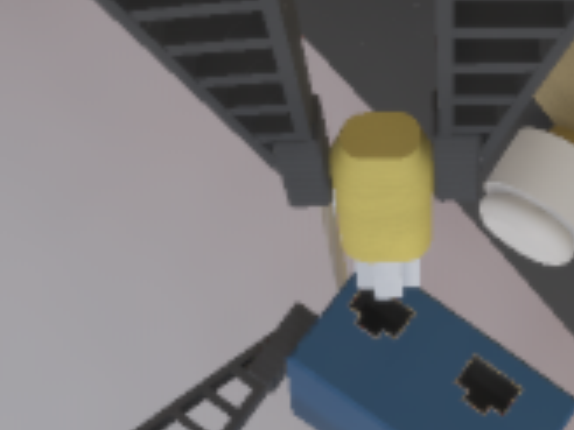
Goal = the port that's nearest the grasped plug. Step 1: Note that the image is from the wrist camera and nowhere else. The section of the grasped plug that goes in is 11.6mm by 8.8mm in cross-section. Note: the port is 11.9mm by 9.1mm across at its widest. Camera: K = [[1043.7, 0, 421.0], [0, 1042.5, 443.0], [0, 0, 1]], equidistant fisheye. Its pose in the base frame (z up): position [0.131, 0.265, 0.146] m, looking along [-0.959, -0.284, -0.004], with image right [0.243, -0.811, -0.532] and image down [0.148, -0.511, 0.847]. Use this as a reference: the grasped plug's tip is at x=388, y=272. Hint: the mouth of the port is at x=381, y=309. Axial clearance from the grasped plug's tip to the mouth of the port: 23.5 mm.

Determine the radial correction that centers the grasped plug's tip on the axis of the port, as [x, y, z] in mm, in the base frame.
[0.0, -0.1, 0.0]
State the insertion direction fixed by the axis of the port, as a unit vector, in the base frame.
[-0.94, -0.29, 0.20]
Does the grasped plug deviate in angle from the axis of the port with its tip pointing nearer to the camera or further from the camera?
Nearer
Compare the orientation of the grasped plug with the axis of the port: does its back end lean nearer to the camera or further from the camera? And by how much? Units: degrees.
5.4 degrees further
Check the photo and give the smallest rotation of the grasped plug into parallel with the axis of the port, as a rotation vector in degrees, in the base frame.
[-1, -3, -8]
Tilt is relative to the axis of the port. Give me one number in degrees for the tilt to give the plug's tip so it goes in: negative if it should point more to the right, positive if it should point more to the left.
+6.6°
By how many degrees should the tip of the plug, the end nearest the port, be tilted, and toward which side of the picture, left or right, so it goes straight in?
6.6° to the left
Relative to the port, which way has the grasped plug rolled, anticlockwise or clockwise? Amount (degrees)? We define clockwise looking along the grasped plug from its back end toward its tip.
36.1 degrees anticlockwise
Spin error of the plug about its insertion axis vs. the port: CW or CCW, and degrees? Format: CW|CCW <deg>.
CCW 36.1
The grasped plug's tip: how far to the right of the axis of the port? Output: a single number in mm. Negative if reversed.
0
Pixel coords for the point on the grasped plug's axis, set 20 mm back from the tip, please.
x=385, y=221
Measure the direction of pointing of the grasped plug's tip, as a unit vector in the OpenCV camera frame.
[0.00, 0.28, 0.96]
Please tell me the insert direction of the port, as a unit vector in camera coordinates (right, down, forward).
[-0.10, 0.17, 0.98]
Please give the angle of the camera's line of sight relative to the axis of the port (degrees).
17.7
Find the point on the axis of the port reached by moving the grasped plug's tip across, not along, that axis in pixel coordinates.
x=389, y=272
